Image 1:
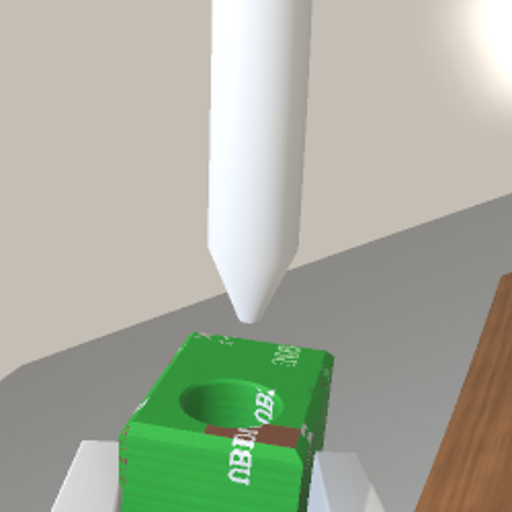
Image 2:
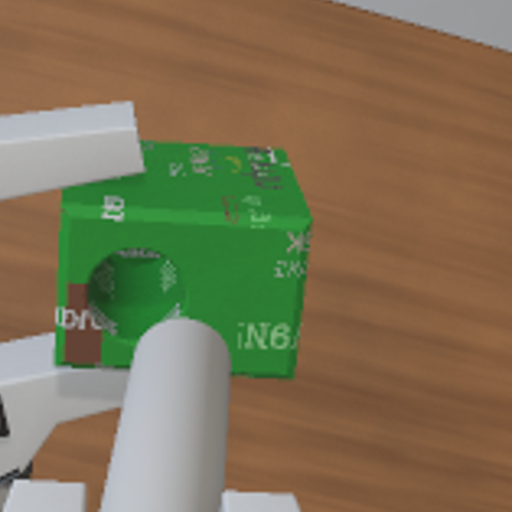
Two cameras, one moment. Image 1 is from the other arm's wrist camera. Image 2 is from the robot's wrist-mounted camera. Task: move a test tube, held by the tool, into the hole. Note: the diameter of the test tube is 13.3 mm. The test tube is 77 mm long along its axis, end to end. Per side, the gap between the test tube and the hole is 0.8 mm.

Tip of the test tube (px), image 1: (249, 318)
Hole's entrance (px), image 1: (231, 402)
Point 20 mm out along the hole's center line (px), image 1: (239, 276)
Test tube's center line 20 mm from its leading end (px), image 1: (255, 193)
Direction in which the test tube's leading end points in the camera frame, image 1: [0.00, 0.87, 0.49]
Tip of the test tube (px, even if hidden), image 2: (186, 330)
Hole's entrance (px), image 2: (136, 296)
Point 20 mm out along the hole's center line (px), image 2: (136, 349)
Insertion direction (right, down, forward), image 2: [0.05, -0.41, 0.91]
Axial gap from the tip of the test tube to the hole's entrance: 11.0 mm
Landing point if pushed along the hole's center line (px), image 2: (183, 302)
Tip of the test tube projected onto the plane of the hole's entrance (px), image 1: (244, 382)
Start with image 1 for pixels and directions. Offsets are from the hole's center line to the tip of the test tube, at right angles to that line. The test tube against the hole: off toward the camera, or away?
away
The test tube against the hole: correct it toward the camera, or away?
toward the camera
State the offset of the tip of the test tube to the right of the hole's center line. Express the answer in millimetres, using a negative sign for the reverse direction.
1.8
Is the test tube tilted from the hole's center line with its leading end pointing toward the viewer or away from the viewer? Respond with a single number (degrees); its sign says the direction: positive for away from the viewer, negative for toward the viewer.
5
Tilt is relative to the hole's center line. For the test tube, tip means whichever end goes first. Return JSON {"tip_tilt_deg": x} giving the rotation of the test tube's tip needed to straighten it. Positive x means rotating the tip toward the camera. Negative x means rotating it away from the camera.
{"tip_tilt_deg": 5}
